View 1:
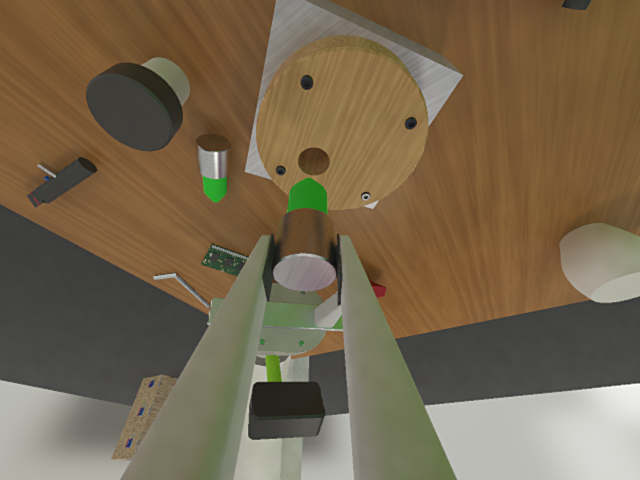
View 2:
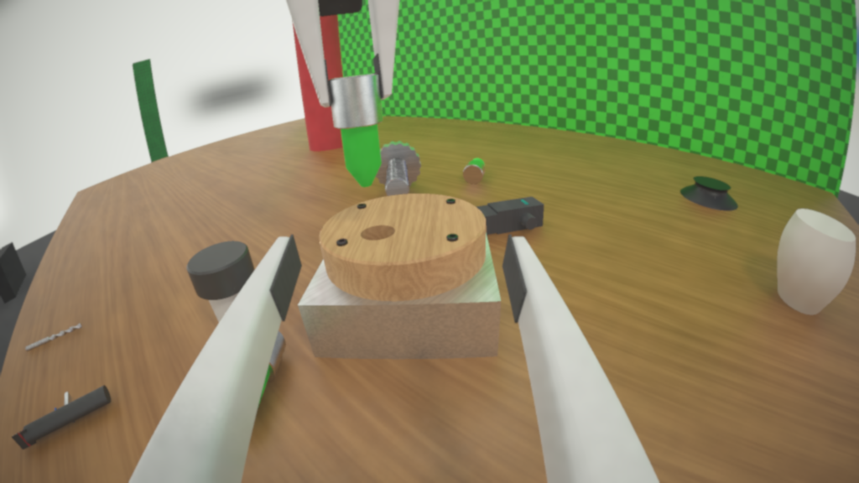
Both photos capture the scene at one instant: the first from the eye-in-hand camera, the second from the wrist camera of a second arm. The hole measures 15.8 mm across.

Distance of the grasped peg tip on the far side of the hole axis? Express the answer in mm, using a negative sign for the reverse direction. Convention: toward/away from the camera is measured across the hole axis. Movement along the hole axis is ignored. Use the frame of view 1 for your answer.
-3.7
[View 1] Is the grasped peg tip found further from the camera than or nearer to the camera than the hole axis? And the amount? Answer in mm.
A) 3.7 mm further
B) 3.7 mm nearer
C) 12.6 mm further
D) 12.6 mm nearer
B
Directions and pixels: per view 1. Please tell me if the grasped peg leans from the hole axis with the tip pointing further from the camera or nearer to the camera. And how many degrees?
Nearer, 0.8°
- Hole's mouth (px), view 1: [313, 162]
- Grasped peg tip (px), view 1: [308, 181]
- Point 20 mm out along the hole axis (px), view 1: [313, 187]
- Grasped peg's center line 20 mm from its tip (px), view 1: [307, 214]
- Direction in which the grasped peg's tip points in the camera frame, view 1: [0.00, -0.75, 0.66]
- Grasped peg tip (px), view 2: [366, 185]
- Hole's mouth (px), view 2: [377, 232]
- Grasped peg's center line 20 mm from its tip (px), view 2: [360, 141]
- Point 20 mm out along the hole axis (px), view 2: [372, 190]
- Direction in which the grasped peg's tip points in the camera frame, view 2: [0.07, 0.88, 0.46]
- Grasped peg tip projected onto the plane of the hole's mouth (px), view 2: [372, 229]
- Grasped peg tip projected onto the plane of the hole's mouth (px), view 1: [310, 155]
